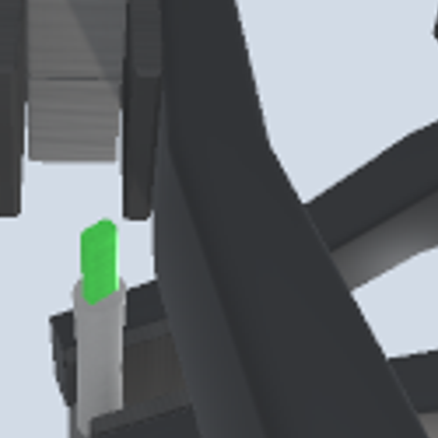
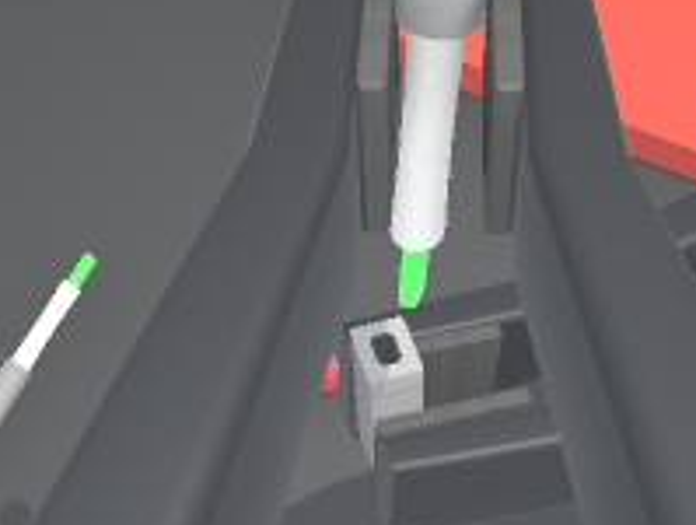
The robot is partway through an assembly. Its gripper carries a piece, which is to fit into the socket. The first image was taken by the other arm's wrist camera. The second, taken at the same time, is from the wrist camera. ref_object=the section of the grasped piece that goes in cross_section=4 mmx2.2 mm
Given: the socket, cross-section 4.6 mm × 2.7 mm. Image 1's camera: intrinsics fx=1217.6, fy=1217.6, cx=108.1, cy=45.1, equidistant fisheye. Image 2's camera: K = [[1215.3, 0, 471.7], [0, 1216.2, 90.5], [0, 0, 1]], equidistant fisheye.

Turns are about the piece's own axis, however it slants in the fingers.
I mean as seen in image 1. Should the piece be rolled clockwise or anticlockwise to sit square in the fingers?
clockwise
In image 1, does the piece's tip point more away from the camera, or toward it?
toward
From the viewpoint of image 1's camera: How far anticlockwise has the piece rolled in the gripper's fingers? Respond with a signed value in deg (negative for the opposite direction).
18
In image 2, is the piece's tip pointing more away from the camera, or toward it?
away
